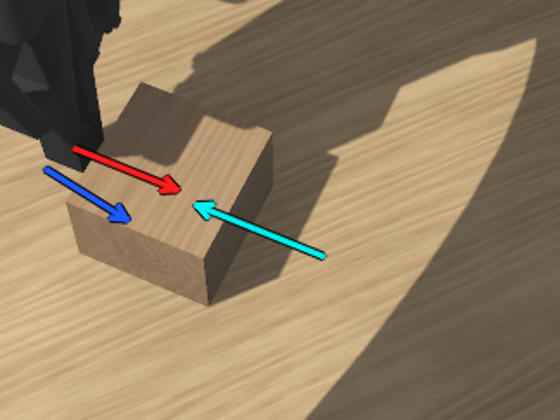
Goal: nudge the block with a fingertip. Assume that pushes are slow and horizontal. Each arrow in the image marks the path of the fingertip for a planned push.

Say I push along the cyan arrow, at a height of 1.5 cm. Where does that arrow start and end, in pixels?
From (322, 256) to (197, 205)

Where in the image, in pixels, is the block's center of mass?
(174, 193)

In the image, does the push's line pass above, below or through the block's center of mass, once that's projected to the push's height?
Through it

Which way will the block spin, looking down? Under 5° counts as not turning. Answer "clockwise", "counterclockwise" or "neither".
neither
